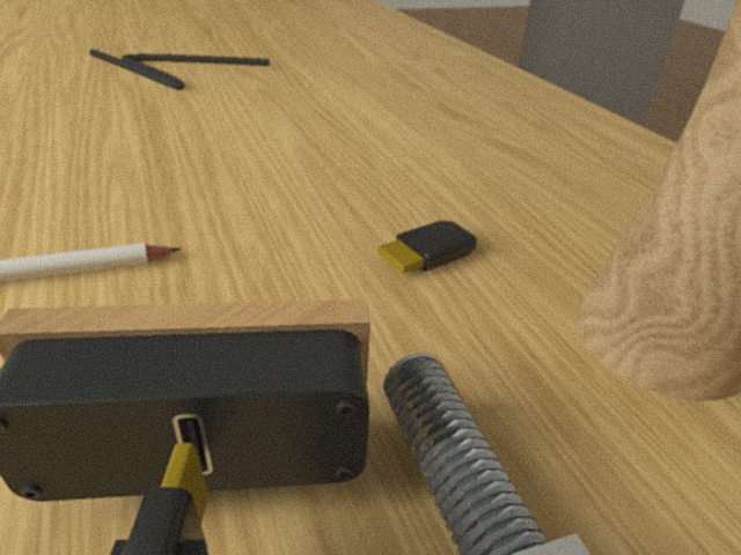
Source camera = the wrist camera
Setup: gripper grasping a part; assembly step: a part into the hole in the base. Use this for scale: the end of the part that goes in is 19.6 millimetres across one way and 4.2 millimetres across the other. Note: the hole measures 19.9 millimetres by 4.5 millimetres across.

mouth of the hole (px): (193, 446)
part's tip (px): (192, 471)
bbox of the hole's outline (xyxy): [178, 417, 208, 472]
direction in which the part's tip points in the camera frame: [-0.01, -0.58, 0.81]
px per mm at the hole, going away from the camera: 2.8
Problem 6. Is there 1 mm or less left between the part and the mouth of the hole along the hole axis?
no
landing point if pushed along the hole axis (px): (197, 446)
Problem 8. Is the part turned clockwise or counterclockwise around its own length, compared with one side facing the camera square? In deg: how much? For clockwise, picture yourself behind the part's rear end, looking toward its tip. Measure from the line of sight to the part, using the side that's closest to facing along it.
counterclockwise, 20 degrees
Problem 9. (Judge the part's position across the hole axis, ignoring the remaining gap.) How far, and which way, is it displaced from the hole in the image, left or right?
0.9 mm right
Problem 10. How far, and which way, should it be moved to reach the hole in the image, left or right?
0.9 mm left
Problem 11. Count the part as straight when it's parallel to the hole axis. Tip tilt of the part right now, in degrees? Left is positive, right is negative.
-5°
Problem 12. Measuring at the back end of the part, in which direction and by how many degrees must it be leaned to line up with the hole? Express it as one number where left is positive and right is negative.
-5°
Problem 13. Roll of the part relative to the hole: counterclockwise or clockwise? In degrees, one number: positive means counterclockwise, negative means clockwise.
+2
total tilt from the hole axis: 5 degrees
